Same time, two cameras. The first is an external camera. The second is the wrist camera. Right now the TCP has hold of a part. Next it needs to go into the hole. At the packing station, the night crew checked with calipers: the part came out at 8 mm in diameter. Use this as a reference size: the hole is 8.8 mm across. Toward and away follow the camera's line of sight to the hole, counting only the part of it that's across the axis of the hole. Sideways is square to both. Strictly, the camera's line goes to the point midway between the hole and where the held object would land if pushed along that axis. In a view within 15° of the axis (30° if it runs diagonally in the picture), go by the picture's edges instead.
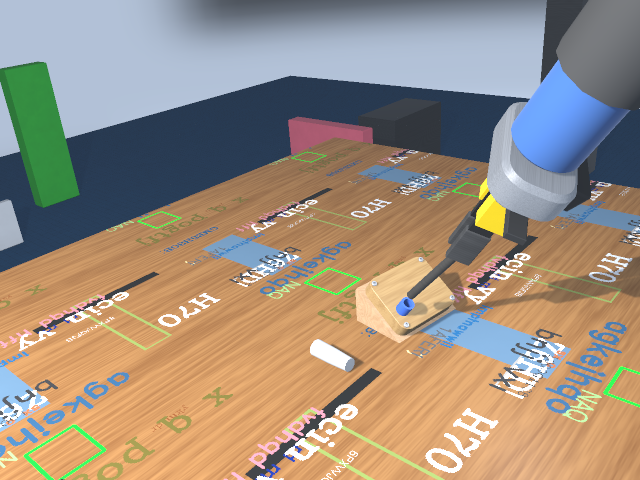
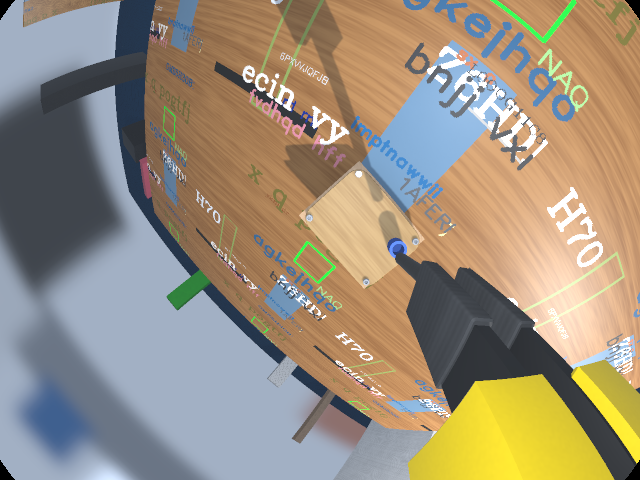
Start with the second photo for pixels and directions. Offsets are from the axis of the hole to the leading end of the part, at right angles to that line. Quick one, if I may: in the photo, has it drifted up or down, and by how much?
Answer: Down, 3.1 mm
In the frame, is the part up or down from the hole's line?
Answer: It's down from the line in the frame.
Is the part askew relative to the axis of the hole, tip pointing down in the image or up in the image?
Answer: Down
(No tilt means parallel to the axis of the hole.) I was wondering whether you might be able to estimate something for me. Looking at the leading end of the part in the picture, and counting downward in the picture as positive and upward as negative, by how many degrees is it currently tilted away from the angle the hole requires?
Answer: +6°
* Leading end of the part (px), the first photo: (410, 295)
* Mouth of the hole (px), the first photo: (408, 303)
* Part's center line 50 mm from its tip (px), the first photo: (440, 268)
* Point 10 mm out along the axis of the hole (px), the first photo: (412, 297)
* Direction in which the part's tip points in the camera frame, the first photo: [-0.41, 0.53, 0.74]
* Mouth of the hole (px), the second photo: (398, 249)
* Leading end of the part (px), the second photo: (400, 258)
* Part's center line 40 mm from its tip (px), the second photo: (416, 270)
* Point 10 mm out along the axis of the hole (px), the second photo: (400, 253)
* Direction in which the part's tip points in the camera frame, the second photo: [0.13, -0.08, 0.99]
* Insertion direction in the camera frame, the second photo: [0.14, -0.18, 0.97]
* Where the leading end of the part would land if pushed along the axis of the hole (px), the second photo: (397, 254)
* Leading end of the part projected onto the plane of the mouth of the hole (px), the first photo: (404, 302)
